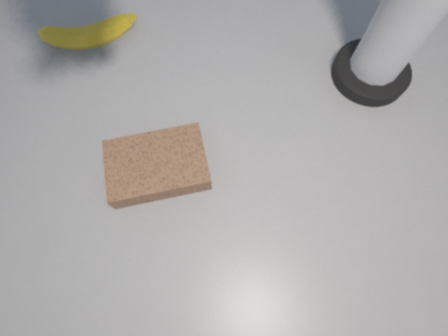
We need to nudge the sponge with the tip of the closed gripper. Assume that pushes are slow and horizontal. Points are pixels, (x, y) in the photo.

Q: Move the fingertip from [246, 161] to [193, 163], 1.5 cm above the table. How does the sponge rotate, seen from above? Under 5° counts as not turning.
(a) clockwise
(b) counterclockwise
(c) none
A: c
